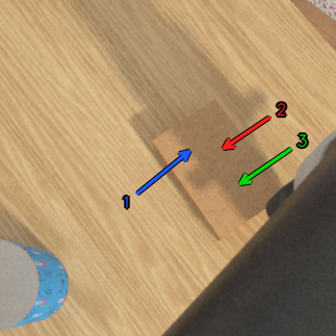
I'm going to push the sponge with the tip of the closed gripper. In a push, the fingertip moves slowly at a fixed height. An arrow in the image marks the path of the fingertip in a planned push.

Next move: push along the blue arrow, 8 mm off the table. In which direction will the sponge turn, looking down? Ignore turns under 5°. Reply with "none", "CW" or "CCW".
CW

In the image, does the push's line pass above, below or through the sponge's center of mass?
Above it

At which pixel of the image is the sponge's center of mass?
(216, 170)
